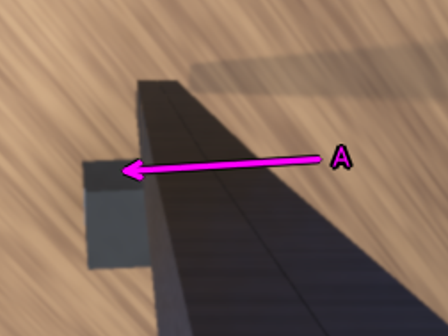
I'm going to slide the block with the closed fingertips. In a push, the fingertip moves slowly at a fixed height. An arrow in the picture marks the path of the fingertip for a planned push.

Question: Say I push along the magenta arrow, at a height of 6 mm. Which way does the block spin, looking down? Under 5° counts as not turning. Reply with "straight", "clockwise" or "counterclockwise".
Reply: counterclockwise
